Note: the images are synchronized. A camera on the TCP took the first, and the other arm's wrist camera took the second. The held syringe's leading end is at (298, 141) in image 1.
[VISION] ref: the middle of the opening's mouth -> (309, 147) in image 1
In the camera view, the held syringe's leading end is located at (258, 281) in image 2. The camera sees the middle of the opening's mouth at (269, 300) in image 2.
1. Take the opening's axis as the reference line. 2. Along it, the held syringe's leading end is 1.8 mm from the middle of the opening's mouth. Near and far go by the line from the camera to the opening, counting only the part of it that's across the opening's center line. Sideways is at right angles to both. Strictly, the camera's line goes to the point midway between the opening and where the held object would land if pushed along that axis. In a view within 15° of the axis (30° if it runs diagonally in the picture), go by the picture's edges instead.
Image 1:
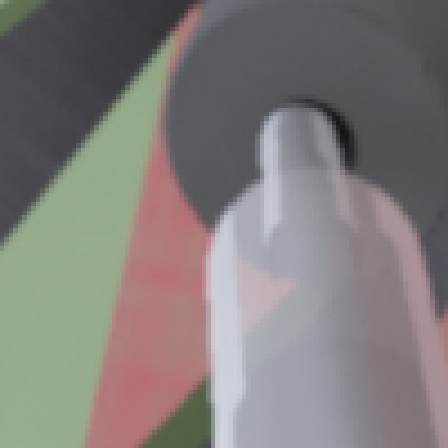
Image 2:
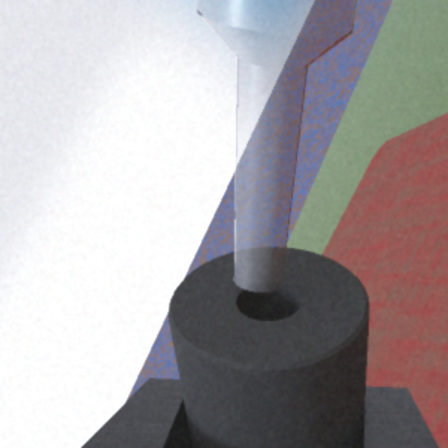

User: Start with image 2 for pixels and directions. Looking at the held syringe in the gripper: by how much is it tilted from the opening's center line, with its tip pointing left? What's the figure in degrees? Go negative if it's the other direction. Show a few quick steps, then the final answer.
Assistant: Tip at (258, 281)
20 mm back along its center line: (272, 60)
If it were straight, that would be at (241, 72)
The difference has a component of 32.6 px right
At about 12.25 px/mm, that's 32.6 / 12.25 = 2.7 mm
Its tail end leans asin(2.7 / 20) = 8° that way, so its tip points left
Answer: +8

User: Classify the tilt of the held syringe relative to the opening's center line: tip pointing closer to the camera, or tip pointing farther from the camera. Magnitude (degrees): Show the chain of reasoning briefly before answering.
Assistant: If it were straight, the held syringe would be seen about 55° from end-on
It's seen about 65° from end-on
Its tail end leans 65 - 55 = 10° farther from the camera, so its tip points closer to the camera
Answer: 10° closer

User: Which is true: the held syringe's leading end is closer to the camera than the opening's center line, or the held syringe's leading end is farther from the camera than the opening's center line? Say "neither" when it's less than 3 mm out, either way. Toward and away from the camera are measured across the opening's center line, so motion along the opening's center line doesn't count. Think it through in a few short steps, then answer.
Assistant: Image 2: tip at (258, 281), opening at (269, 300)
Image 1: tip at (298, 141), opening at (309, 147)
Let g be the gap along the axis, d the offset away from image 2's camera, and s the offset to the right in image 2
s ≈ -1.0 mm
In image 2 it looks 1.9 mm out along the axis: 0.8 g + 0.59 d = 1.9
In image 1 it looks -0.1 mm out along the axis: 0.42 g - 0.89 d + 0.17 s = -0.1
Solving: g = 1.8 mm, d = 0.8 mm
Answer: neither
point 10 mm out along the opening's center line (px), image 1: (285, 211)
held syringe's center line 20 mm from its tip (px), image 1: (314, 256)
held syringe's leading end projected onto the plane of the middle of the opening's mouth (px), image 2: (259, 296)
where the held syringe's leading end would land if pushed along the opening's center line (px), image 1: (302, 130)
